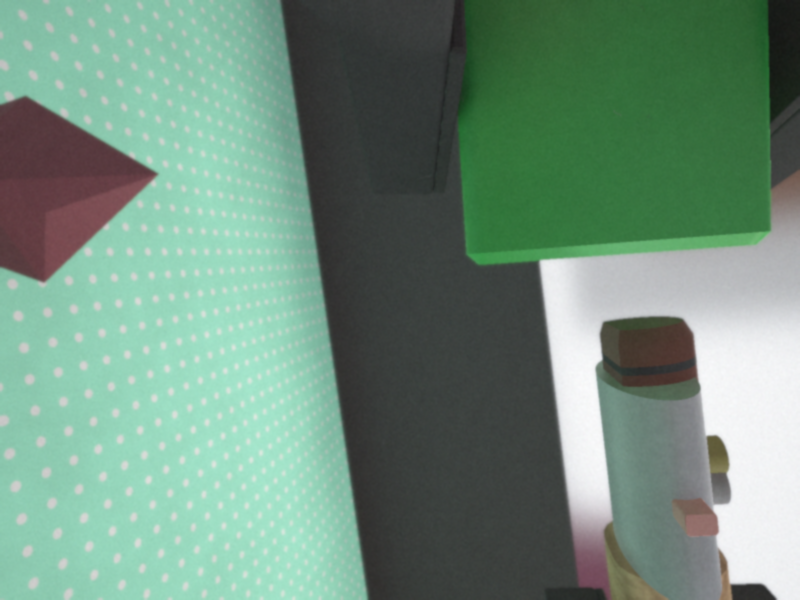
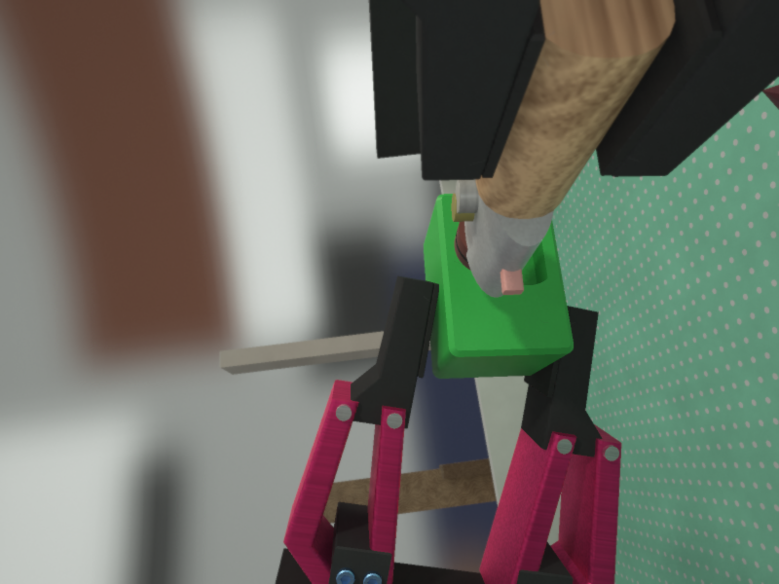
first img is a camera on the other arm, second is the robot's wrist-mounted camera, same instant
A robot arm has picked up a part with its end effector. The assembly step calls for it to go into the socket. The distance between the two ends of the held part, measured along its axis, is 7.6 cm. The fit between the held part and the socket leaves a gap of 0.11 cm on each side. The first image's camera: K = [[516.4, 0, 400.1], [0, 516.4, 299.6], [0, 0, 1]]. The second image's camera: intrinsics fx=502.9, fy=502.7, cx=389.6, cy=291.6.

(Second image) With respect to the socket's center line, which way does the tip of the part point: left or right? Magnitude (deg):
4° right
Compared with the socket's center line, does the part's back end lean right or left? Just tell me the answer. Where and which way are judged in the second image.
Left
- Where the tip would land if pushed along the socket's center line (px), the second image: (474, 266)
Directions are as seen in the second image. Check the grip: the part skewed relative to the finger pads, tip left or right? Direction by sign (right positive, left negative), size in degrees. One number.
0
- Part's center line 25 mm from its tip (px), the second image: (504, 201)
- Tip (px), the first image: (635, 322)
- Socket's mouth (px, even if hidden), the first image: (536, 256)
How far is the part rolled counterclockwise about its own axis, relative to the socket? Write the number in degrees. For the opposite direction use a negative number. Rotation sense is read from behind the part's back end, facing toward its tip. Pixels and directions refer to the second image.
-1
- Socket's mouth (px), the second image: (524, 255)
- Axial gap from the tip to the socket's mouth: 11.9 mm
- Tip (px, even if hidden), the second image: (484, 249)
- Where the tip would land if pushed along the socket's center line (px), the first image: (633, 249)
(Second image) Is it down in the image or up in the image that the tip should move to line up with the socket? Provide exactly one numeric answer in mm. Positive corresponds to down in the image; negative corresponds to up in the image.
-4.0
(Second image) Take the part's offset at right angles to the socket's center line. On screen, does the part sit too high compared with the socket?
No
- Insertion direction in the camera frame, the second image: [-0.06, 0.34, 0.94]
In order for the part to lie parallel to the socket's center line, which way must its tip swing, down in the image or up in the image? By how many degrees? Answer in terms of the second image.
1° down
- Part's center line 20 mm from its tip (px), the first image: (649, 441)
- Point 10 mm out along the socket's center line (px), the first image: (539, 313)
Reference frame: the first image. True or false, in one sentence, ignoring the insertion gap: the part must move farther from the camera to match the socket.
True, it must move farther from the camera.
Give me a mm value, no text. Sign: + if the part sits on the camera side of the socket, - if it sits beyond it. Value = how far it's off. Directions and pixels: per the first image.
0.8
